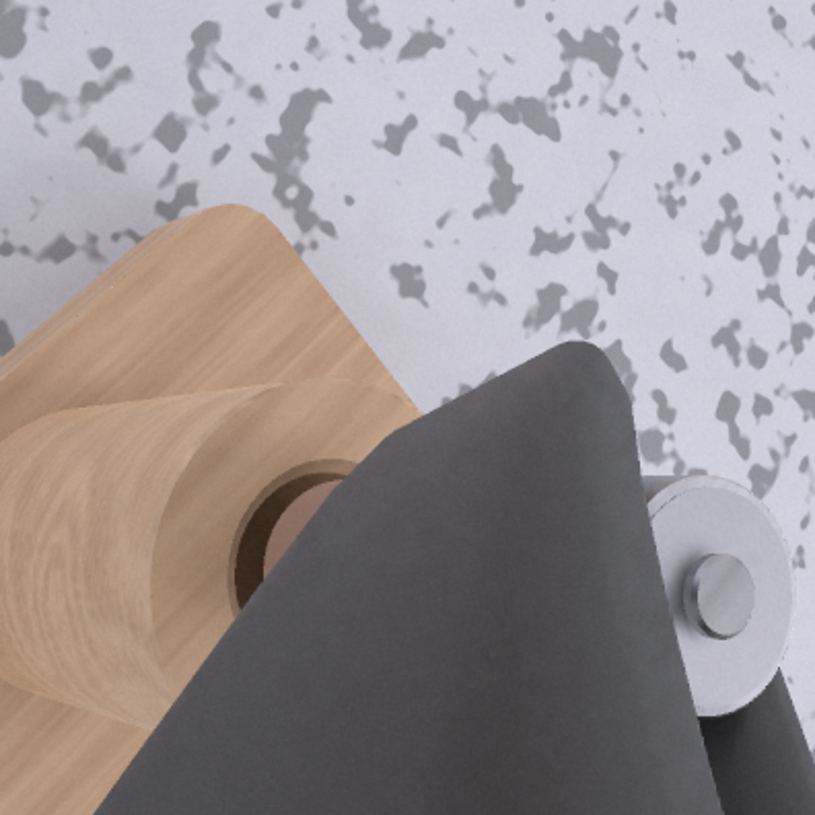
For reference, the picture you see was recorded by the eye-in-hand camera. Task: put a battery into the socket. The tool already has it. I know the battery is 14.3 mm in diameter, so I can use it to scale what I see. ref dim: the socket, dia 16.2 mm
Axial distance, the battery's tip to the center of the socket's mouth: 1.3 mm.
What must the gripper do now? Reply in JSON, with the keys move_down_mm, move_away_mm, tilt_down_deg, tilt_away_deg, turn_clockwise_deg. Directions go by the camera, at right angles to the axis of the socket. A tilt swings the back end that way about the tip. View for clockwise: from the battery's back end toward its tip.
{"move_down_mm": 0.3, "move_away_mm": -0.3, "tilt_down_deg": 0, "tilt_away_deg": 0, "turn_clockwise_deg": 0}
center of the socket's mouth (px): (328, 569)
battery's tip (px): (339, 566)
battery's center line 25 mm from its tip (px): (495, 578)
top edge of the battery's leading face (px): (349, 480)
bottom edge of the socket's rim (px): (317, 669)
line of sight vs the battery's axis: 27 degrees
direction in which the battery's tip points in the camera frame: [-0.57, 0.19, 0.80]
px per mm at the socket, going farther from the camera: 10.5
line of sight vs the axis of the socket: 27 degrees
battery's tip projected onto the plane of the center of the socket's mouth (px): (332, 565)
